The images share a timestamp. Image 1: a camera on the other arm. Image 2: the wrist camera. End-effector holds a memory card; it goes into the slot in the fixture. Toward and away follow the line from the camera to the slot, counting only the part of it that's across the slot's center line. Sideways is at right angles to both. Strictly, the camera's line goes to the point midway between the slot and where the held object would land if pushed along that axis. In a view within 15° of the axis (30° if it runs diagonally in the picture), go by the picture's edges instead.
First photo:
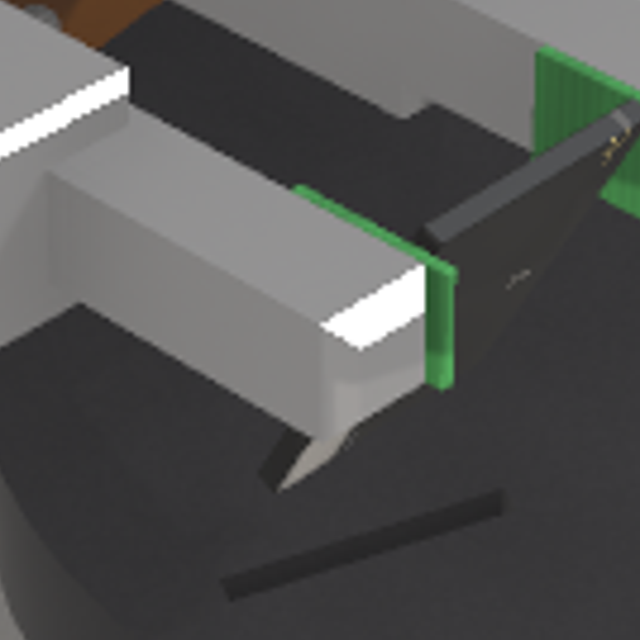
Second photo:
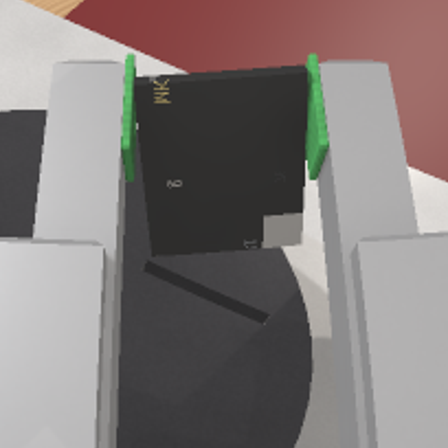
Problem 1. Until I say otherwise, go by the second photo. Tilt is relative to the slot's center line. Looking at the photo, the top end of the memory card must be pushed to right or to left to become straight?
right

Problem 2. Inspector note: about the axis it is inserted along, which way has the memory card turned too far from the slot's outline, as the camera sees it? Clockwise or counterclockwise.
counterclockwise

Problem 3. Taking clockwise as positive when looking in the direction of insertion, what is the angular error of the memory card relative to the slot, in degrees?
-24°

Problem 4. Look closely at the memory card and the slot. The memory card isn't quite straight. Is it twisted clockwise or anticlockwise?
anticlockwise

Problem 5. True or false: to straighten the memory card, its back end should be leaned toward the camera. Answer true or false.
true

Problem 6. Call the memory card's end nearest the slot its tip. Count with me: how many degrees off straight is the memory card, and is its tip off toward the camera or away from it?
11 degrees, toward the camera.

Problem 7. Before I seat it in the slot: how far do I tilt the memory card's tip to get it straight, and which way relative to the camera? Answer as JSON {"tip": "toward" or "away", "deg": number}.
{"tip": "away", "deg": 11}
